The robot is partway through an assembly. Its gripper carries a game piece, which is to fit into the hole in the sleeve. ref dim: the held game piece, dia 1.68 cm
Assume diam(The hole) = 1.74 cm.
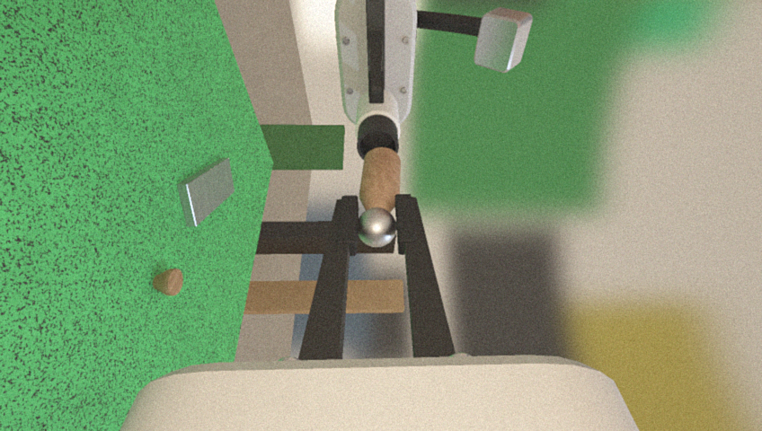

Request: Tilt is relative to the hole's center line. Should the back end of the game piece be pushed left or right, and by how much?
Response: Right, 4.2°
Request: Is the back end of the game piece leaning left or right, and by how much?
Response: Left, 4.2°
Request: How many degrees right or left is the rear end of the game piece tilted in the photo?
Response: 4.2° left.
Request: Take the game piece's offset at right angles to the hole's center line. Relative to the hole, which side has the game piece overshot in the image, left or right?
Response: Right
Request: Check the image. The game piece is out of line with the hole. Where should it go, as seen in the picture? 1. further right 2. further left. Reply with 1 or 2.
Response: 2
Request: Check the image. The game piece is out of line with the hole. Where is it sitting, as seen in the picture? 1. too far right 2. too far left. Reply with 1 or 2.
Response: 1
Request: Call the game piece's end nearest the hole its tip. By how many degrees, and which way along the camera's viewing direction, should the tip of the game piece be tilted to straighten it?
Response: 5.4° away from the camera
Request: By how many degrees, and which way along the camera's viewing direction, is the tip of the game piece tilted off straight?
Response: 5.4° toward the camera
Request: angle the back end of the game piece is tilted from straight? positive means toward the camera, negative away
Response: -5.4°
